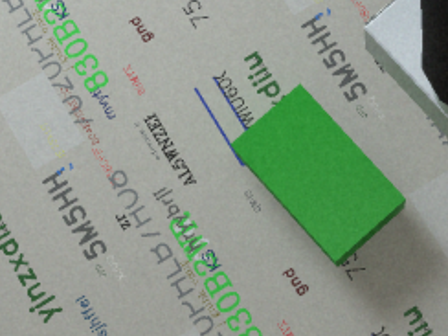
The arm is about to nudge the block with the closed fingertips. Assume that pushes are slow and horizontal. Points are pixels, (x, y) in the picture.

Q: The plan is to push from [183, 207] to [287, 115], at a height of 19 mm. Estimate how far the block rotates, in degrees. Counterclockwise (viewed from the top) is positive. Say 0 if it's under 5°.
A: -38
